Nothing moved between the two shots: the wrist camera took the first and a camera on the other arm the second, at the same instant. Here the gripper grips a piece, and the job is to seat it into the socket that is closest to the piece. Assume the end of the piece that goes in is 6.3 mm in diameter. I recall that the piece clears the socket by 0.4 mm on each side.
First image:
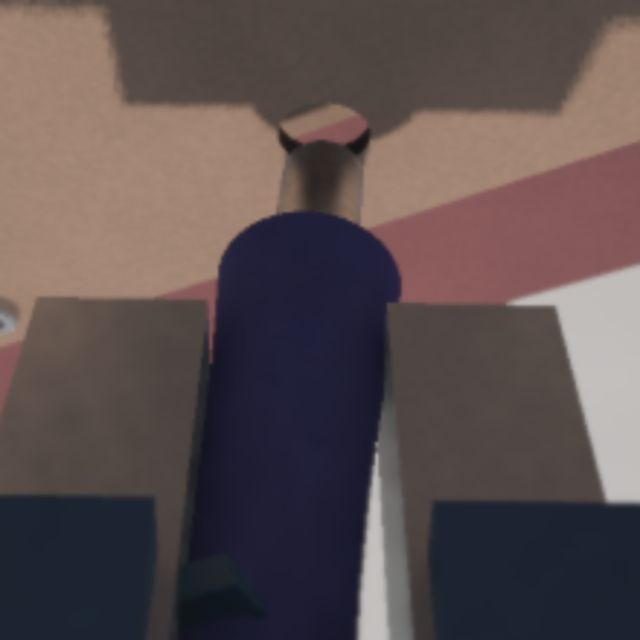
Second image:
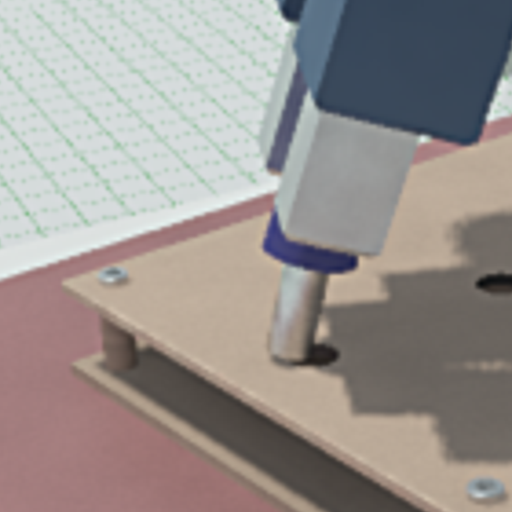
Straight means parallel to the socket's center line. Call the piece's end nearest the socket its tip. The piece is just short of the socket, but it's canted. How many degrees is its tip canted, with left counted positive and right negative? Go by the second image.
+14.5°
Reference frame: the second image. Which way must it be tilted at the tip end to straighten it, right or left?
right
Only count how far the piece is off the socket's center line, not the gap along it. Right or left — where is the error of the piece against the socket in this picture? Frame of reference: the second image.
Left
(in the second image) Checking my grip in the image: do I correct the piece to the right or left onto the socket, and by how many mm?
Right, 3.2 mm
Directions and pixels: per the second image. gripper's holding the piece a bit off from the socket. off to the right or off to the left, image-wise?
to the left
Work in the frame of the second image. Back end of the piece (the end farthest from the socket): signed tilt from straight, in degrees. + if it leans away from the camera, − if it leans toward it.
5.9°
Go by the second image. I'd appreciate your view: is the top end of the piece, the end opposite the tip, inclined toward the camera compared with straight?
No
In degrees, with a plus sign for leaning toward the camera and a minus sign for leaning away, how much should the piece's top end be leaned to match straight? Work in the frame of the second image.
+5.9°
